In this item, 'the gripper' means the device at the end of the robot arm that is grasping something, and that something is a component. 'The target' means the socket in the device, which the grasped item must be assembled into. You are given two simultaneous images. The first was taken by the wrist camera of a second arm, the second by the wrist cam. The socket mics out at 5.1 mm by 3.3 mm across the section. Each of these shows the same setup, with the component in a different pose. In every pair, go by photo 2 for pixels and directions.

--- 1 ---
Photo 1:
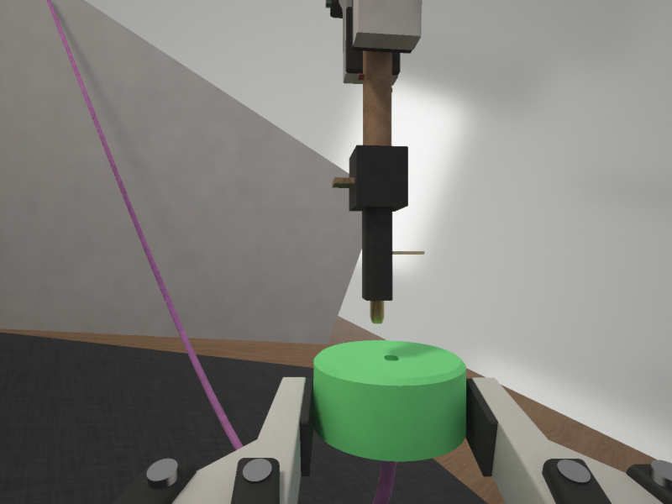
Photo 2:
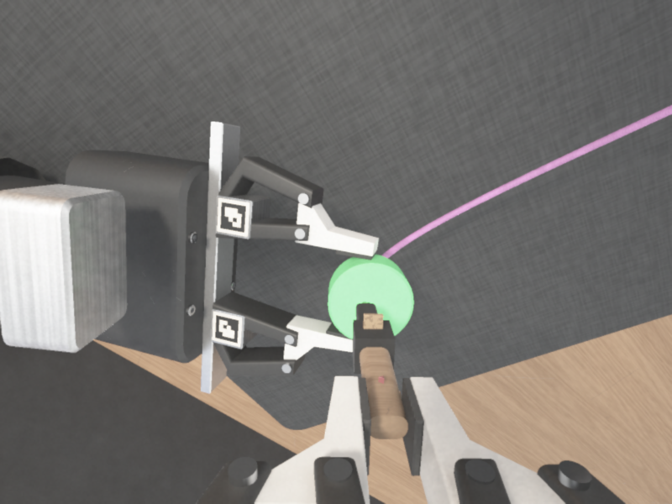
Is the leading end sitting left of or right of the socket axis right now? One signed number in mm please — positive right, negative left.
-0.5

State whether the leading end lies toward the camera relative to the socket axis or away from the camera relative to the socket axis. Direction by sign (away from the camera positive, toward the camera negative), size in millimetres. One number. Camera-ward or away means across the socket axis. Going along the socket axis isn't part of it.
-4.0

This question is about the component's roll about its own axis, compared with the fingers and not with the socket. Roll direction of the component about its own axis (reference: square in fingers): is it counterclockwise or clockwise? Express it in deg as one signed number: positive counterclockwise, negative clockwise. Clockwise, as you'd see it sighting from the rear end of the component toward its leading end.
0

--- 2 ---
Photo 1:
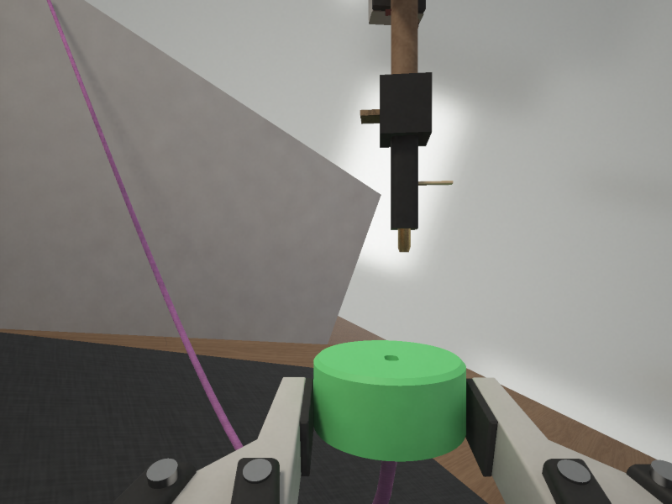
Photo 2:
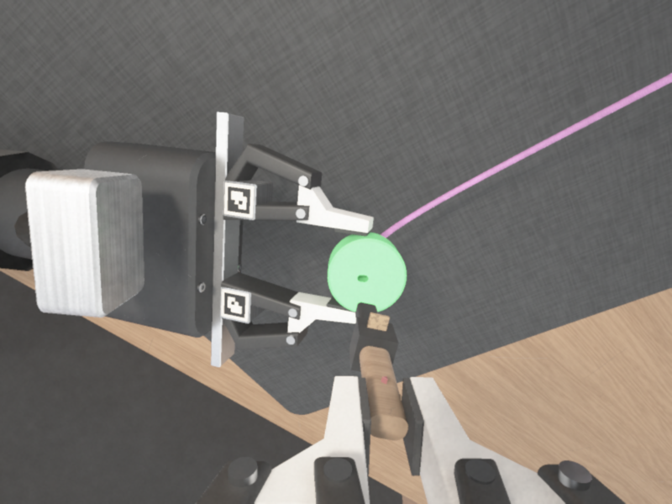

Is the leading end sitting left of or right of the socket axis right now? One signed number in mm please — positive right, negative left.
-1.4

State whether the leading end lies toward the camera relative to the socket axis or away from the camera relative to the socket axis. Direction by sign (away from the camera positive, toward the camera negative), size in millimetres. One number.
+2.6

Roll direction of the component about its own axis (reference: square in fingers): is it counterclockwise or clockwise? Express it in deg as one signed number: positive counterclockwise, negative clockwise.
-11

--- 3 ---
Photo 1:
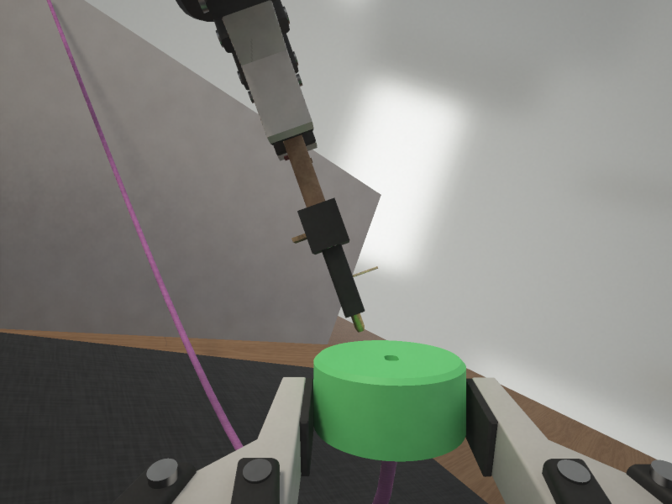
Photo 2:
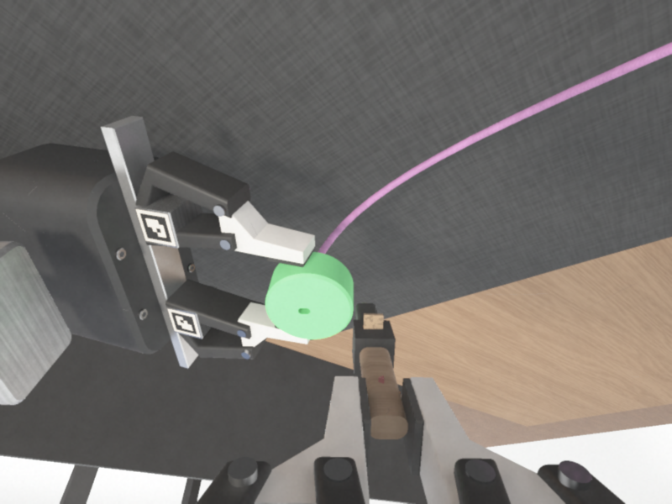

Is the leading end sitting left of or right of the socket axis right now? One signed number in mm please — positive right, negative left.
+24.3

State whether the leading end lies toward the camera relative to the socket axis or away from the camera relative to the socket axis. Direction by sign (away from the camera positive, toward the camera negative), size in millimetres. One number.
-6.9

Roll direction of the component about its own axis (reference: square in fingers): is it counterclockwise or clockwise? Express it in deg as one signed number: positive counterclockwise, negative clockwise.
0

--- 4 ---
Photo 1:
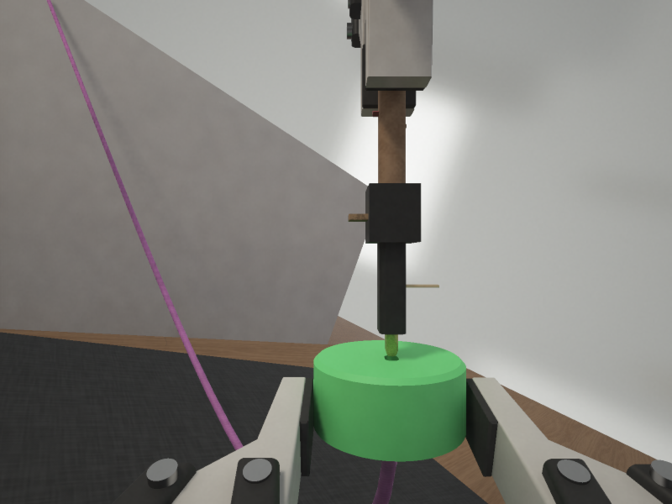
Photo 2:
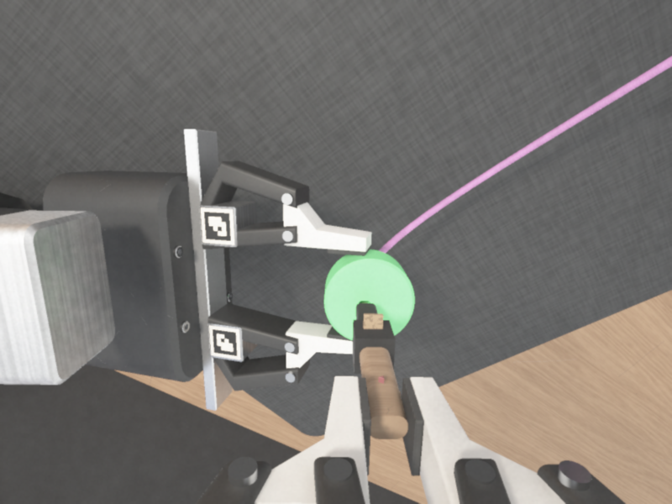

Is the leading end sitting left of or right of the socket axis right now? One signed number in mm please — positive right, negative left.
0.0

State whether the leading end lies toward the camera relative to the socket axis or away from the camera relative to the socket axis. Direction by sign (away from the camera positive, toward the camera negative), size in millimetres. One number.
0.0

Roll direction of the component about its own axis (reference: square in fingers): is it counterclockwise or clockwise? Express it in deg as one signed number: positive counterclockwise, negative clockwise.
0

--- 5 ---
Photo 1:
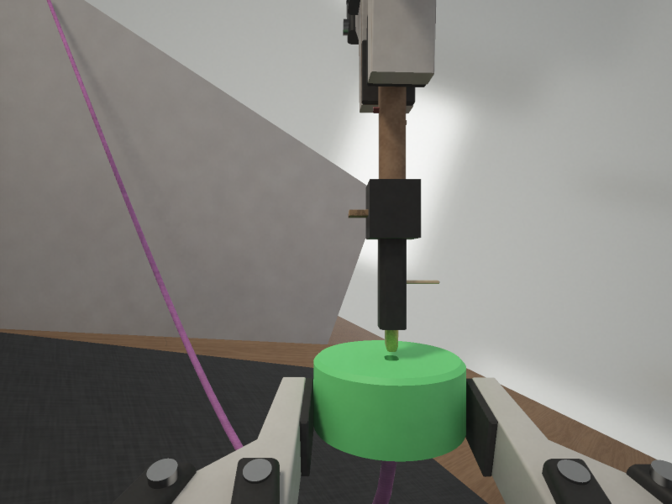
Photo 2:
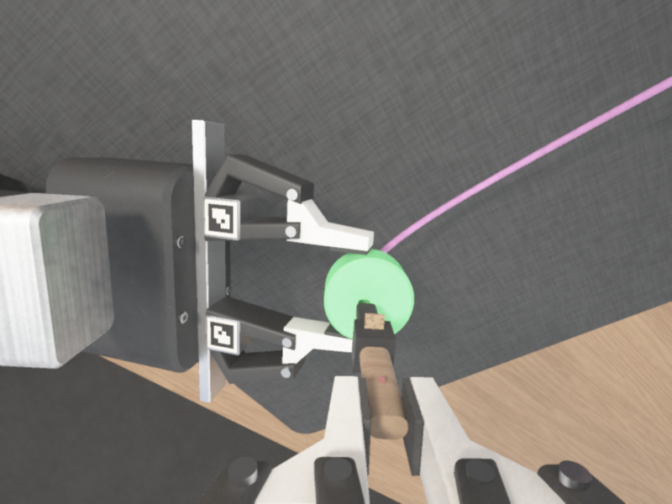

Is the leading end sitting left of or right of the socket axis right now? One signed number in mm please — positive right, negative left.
+0.1

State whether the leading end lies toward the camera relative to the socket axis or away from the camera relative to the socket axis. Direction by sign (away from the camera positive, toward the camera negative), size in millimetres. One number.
+0.1

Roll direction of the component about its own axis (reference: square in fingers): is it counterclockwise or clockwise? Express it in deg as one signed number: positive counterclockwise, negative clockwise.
-3
